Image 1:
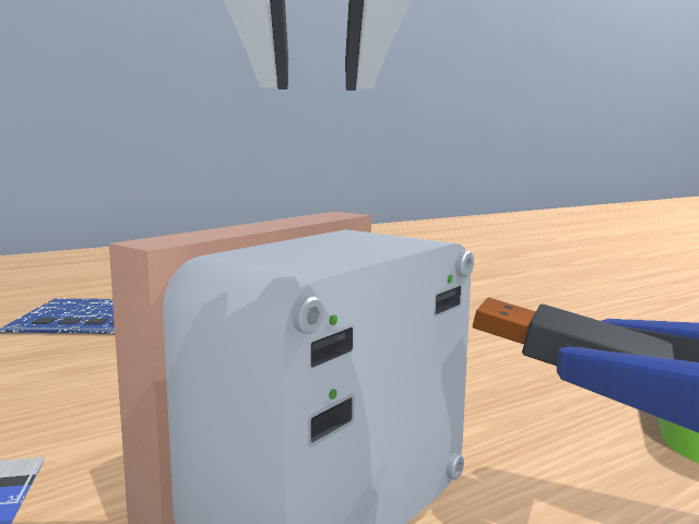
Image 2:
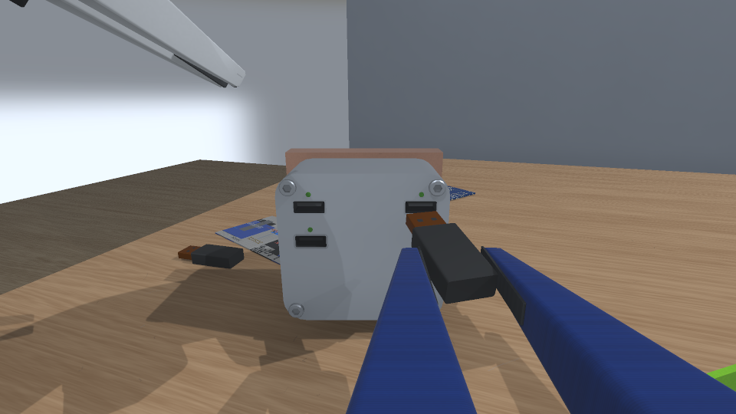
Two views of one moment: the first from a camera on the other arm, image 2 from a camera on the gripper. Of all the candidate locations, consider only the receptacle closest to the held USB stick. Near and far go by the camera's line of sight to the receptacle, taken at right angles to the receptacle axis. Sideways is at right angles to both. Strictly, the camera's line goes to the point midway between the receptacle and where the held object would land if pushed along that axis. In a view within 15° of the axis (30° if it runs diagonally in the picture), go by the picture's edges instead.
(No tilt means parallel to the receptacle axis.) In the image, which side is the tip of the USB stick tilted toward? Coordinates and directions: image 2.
Left
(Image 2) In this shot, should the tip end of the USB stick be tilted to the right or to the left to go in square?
It should be tilted to the right.
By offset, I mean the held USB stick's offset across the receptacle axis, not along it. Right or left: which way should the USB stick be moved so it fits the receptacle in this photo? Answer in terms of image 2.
right
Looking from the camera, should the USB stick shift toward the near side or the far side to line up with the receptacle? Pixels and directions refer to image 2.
Near side
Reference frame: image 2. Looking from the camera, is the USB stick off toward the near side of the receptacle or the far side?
Far side
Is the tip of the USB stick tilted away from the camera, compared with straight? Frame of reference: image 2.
No
